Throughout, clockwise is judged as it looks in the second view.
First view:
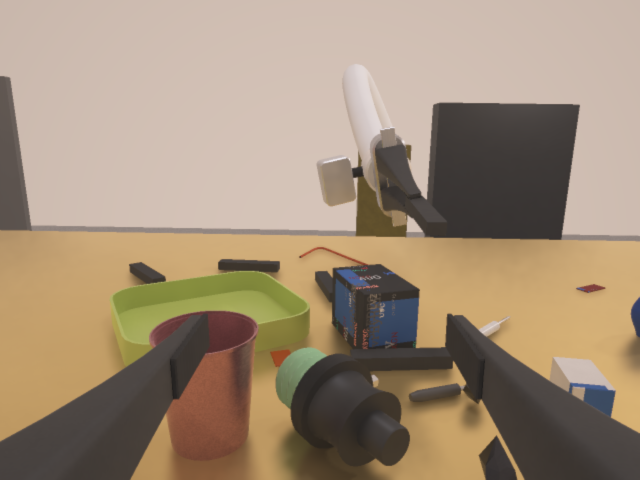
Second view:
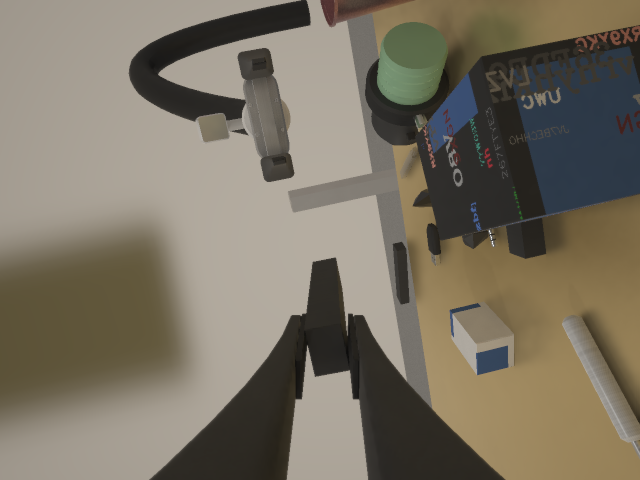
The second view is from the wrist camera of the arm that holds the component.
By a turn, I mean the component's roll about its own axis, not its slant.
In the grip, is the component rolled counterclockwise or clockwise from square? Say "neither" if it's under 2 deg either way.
counterclockwise
